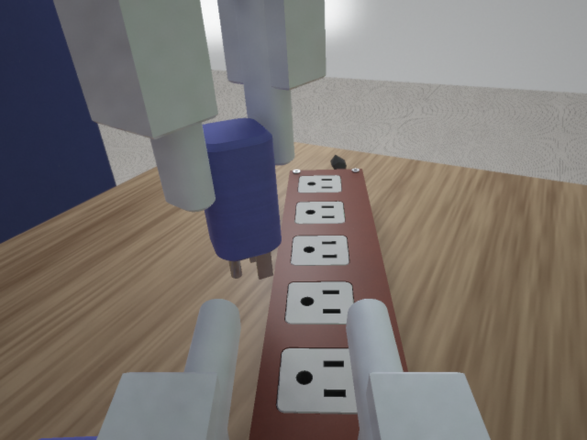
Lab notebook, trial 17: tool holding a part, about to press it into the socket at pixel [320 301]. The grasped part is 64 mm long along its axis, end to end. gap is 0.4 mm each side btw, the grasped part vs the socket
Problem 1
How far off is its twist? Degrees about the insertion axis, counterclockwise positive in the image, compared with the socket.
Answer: +25
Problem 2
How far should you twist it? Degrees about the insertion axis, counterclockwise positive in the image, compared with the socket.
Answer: -25
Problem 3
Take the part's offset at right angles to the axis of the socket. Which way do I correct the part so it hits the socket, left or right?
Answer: right
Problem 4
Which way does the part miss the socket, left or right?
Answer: left
